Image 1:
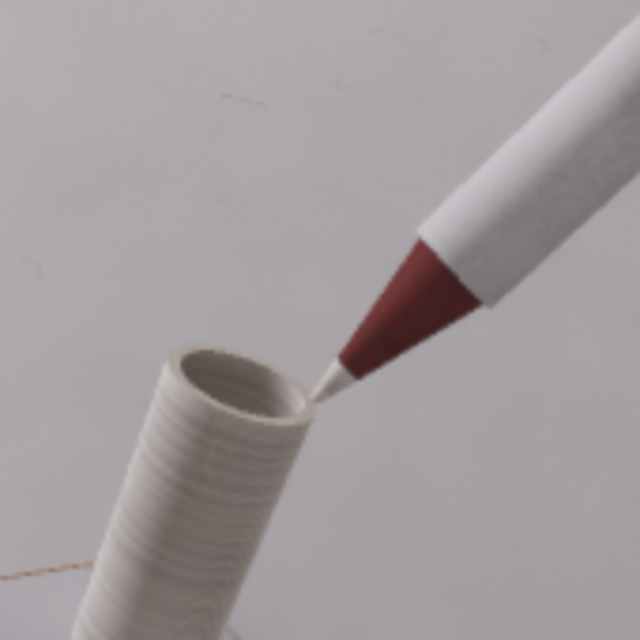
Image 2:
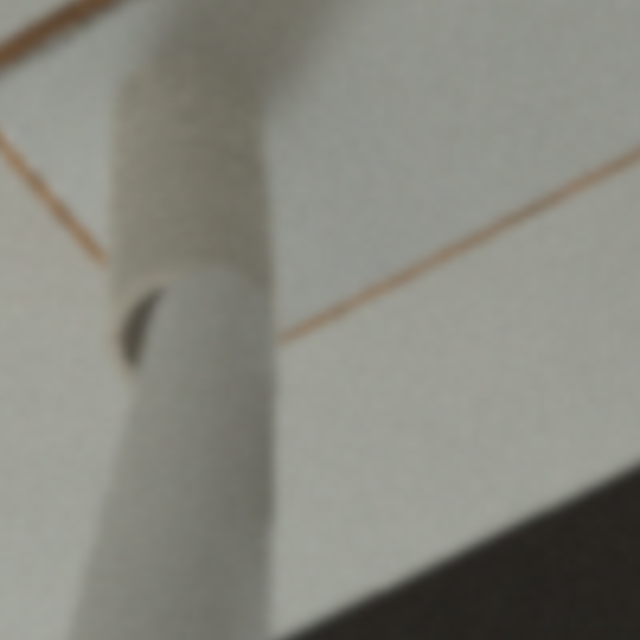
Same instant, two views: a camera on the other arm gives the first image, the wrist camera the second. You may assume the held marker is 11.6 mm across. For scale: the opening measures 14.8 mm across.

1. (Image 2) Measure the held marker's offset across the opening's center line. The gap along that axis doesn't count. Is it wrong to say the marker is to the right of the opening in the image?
No
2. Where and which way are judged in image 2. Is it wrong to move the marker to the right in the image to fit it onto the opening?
Yes
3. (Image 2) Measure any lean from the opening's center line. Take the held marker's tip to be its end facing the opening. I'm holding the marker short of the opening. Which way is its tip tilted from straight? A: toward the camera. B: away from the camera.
B
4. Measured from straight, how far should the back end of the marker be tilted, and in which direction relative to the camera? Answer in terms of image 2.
27°, away from the camera
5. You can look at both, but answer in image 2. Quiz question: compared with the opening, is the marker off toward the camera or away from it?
Toward it
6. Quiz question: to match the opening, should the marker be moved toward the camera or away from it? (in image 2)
Away from it
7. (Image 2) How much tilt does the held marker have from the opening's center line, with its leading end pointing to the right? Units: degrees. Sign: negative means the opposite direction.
+2
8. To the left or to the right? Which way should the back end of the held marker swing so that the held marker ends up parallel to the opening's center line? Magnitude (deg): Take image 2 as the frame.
Right, 2°
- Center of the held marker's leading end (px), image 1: [314, 400]
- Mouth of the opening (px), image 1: [242, 383]
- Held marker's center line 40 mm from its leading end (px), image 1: [602, 129]
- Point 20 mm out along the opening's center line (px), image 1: [307, 215]
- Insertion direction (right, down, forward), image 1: [-0.30, 0.78, 0.54]
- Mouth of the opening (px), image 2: [193, 340]
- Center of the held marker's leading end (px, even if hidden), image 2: [220, 287]
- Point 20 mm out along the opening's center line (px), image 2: [197, 476]
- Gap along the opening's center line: 1 mm
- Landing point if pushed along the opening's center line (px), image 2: [220, 279]
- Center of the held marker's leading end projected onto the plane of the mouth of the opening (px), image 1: [310, 410]
